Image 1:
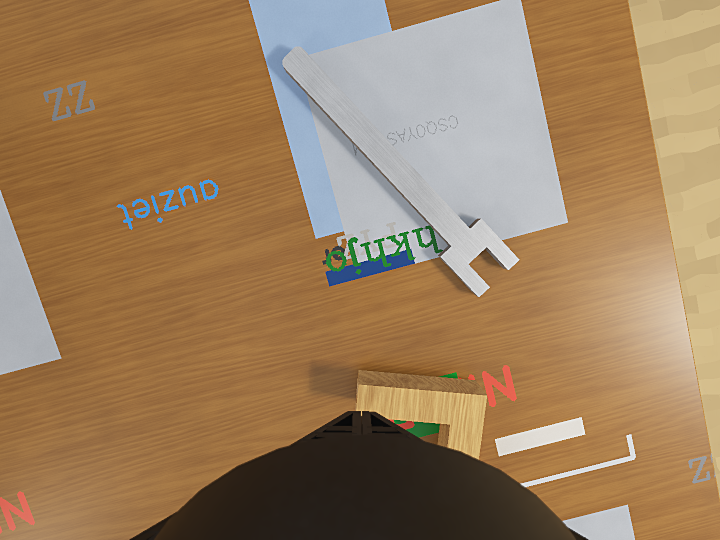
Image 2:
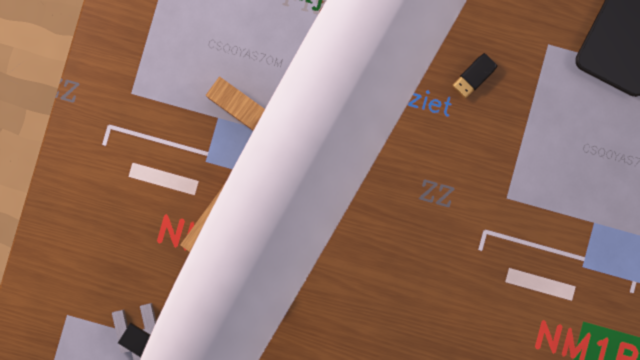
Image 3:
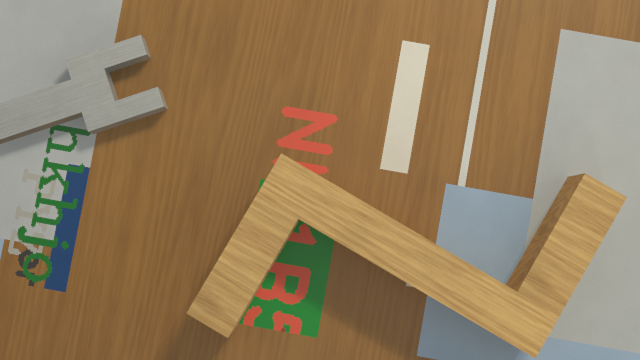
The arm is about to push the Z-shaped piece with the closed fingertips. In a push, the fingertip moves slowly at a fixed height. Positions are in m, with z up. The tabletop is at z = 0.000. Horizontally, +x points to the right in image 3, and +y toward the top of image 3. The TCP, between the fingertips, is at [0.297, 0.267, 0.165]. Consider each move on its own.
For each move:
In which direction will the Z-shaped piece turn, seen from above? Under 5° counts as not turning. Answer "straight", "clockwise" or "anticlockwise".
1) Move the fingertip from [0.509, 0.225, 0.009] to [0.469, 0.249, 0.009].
straight
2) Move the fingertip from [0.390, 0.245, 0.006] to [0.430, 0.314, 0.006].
clockwise
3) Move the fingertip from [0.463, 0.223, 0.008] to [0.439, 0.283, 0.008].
anticlockwise
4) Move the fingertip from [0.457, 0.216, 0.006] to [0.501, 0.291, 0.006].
anticlockwise
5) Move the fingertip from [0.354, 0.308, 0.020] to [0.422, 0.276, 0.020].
straight
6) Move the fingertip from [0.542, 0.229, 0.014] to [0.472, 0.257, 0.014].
straight
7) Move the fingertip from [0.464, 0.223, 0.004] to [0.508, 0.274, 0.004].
anticlockwise
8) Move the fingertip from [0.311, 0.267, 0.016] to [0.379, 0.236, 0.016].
anticlockwise
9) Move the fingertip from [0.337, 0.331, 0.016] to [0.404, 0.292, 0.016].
straight
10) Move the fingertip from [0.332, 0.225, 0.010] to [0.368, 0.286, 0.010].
clockwise
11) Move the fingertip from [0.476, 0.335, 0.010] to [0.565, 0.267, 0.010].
clockwise
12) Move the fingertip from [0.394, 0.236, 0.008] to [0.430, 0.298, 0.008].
clockwise
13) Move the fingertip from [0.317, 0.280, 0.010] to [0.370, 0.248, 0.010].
anticlockwise
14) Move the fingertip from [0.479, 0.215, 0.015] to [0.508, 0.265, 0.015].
anticlockwise
